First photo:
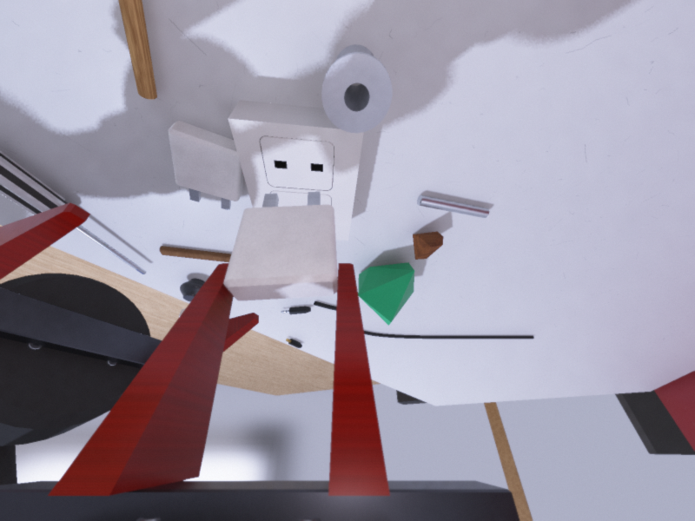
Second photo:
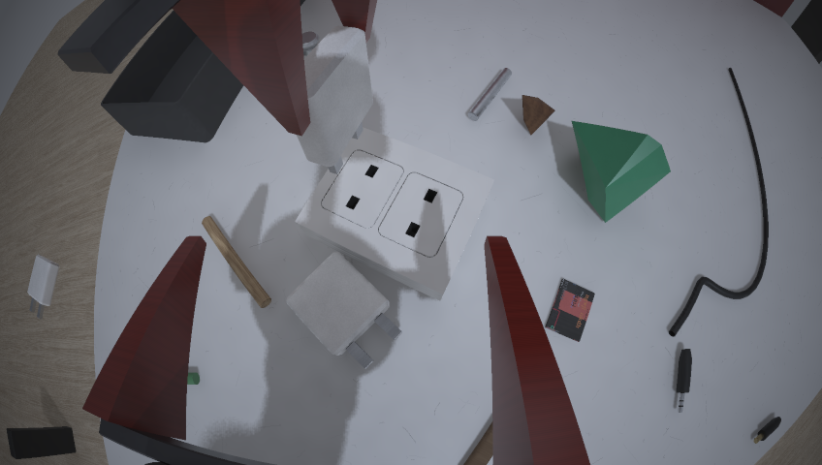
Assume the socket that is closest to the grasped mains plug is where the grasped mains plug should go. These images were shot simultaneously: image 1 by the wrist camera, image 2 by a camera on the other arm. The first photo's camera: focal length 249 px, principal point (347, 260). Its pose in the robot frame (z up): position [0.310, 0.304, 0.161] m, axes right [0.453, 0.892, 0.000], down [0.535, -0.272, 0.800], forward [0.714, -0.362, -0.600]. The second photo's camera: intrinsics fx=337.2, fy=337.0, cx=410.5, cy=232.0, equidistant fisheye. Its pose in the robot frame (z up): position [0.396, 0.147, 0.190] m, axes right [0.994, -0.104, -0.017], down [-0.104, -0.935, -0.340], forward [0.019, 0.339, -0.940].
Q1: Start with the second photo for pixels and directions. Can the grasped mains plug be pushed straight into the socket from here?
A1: No. Tilt the grasped mains plug's back end 2° left and 3° toward the camera, pivoting on its tip. Turn it 5° clockwise, as seen from its back end. Move the grasped mains plug 1.9 mm right and 3.5 mm toward the camera. Then push it straight in.

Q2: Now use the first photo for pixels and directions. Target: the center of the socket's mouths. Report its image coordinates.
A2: (298, 166)

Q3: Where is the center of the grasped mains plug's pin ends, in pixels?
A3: (293, 195)

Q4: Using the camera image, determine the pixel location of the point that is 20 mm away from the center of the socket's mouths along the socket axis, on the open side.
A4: (294, 186)

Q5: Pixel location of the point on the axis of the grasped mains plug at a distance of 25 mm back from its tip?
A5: (289, 229)

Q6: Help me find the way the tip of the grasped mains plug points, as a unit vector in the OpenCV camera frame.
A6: [-0.07, -0.79, 0.61]

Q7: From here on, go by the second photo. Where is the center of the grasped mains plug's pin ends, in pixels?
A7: (347, 150)

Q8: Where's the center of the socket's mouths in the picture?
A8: (362, 186)

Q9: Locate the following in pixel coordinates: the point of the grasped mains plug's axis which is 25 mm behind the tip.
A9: (338, 115)

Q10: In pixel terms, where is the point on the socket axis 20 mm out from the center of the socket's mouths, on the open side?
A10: (356, 168)

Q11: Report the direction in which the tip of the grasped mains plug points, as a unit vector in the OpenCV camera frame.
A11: [0.00, 0.40, 0.92]

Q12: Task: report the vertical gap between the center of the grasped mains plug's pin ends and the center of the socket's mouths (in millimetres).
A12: 32.3

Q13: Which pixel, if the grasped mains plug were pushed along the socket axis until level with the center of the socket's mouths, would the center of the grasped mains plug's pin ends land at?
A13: (357, 182)

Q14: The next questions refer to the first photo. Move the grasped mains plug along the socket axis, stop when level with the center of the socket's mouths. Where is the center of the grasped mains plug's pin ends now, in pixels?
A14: (300, 160)
